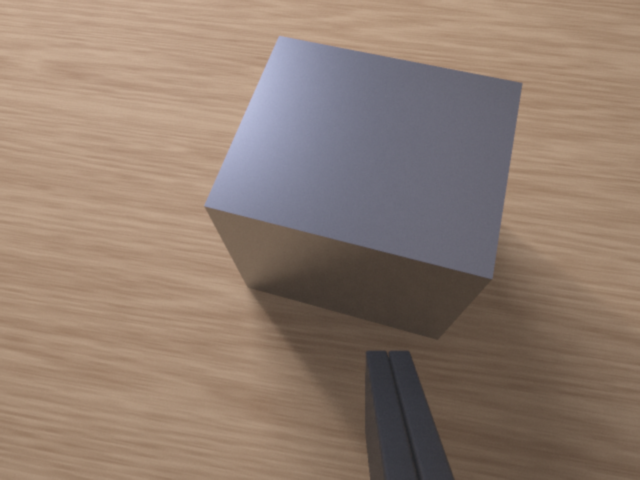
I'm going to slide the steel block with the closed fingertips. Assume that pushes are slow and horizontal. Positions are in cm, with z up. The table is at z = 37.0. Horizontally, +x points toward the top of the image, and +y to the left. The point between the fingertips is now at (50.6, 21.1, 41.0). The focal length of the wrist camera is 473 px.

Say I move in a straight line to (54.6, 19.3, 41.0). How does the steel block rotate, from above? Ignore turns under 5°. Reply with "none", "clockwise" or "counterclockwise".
counterclockwise

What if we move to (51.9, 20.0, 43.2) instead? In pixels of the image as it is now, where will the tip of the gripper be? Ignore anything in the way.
(460, 290)

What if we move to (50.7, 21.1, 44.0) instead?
(406, 353)

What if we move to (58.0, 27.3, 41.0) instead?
(136, 97)

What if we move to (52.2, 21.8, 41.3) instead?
(348, 306)

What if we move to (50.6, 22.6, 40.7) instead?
(311, 391)

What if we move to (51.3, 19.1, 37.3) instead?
(443, 377)

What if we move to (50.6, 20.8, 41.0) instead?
(403, 389)
